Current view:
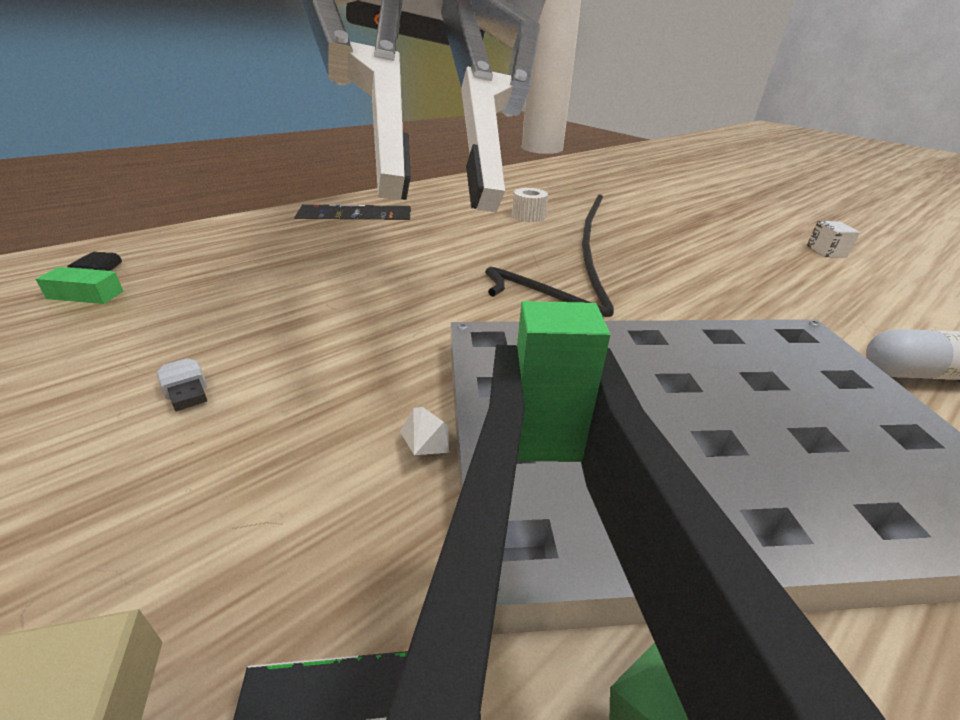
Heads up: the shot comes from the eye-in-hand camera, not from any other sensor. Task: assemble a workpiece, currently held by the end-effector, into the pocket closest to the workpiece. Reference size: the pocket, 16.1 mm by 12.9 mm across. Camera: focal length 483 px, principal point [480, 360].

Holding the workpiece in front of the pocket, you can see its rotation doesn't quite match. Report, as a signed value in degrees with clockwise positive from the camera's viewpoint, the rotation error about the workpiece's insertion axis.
+4 degrees
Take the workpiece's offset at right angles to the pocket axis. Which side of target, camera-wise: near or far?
Near.
